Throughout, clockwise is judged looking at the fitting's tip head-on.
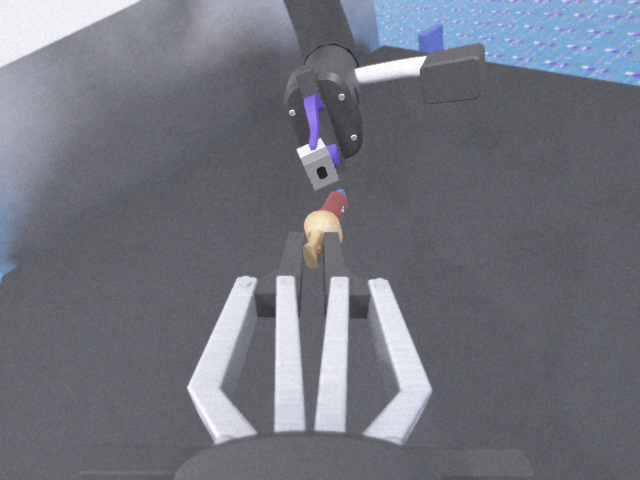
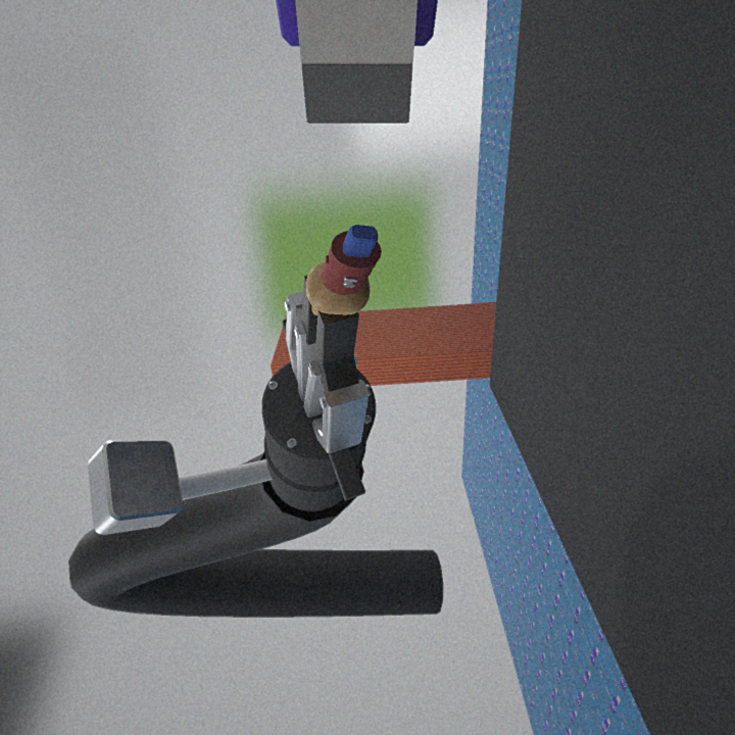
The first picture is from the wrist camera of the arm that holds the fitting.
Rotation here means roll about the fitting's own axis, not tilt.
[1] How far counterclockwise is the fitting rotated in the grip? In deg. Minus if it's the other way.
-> -17
